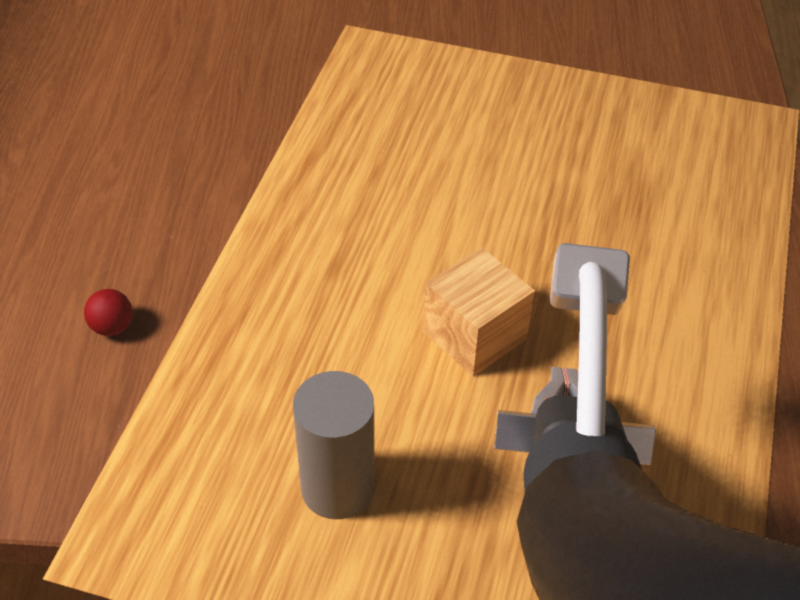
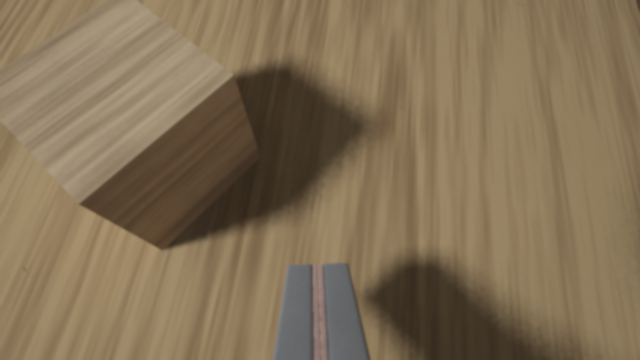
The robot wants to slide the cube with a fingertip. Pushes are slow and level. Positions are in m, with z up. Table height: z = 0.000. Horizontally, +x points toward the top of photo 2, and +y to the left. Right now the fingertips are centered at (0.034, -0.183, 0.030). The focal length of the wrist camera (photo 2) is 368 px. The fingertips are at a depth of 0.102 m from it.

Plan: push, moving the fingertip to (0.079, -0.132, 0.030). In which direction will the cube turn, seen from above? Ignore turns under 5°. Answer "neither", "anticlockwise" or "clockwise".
neither

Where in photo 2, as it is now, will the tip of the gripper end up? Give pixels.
(165, 146)

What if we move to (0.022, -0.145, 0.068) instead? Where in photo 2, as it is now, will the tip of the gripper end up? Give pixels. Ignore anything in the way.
(97, 334)
